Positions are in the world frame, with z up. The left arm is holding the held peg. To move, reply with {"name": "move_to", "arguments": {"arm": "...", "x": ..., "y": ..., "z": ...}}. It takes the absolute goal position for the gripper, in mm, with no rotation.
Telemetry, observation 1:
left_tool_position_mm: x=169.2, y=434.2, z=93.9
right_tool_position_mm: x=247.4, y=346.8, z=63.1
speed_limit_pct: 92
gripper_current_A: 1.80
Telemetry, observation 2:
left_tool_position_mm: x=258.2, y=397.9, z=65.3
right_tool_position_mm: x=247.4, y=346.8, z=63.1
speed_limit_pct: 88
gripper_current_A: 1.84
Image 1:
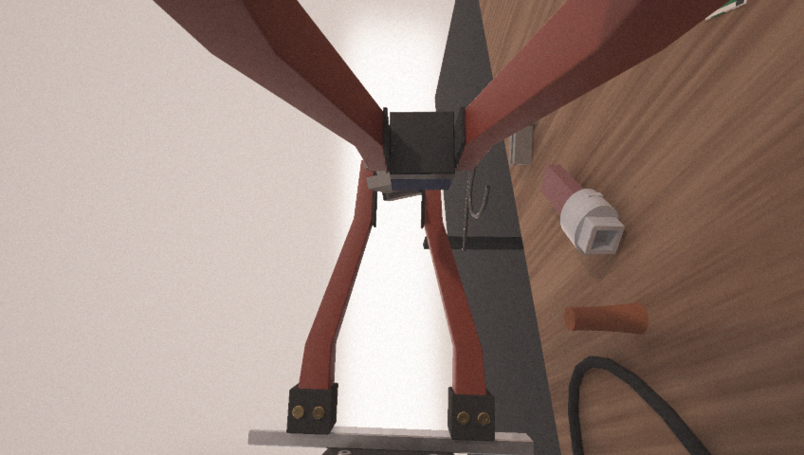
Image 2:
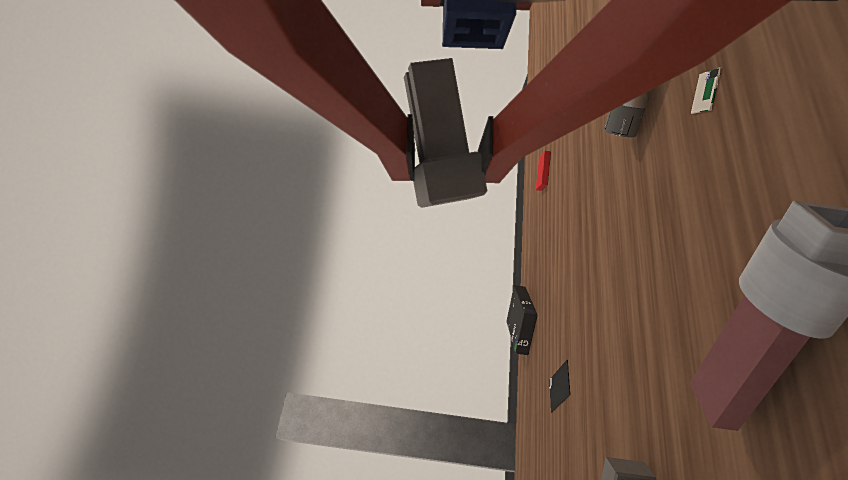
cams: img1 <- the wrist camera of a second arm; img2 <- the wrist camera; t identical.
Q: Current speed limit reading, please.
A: 88%
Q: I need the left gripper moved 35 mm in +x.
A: {"name": "move_to", "arguments": {"arm": "left", "x": 293.2, "y": 397.9, "z": 65.3}}
